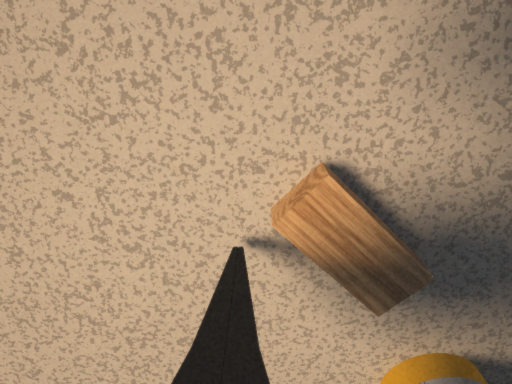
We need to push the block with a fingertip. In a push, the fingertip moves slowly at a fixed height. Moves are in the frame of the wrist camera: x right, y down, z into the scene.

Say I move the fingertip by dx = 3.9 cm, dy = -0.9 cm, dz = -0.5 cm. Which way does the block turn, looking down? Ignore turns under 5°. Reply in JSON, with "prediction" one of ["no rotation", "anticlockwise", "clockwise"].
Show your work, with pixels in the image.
The push goes from (238, 249) to (324, 231).
In the image, it goes mostly right.
The center of mass is at (351, 242).
The push's line passes above the center of mass.
Pushing right, above the center of mass, turns it clockwise.
Answer: {"prediction": "clockwise"}

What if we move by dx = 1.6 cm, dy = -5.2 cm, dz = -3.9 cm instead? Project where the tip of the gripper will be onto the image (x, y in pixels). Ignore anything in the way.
(278, 117)

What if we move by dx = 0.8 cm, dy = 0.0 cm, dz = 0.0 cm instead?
(256, 249)
